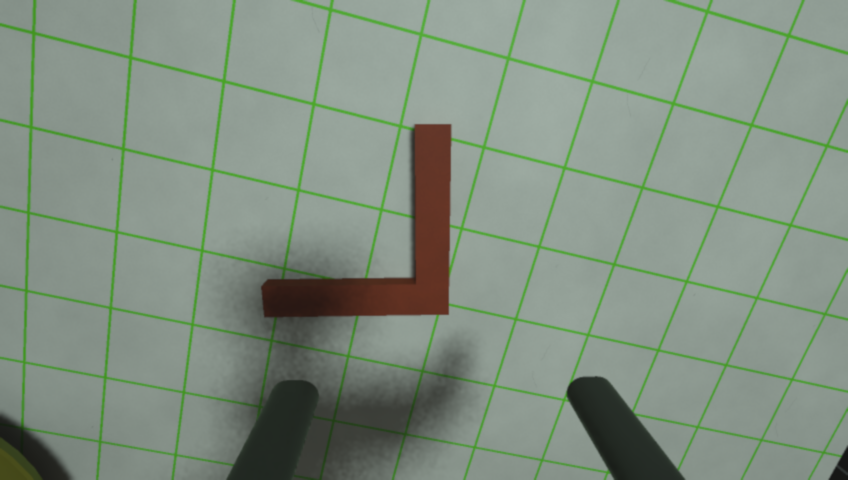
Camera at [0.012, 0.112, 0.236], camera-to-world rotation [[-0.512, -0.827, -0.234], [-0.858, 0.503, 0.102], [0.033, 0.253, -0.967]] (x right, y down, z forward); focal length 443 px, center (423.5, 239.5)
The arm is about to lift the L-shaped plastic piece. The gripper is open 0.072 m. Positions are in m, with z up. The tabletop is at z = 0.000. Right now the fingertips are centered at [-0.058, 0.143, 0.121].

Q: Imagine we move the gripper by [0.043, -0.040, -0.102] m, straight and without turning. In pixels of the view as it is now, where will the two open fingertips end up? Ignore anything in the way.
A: [378, 162] and [526, 163]

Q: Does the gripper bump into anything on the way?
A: No.

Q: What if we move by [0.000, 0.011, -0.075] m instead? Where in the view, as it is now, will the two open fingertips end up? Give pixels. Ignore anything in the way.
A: [331, 308] and [488, 306]

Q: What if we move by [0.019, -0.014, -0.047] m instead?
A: [346, 265] and [534, 264]

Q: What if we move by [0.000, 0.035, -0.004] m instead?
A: [226, 438] and [460, 434]
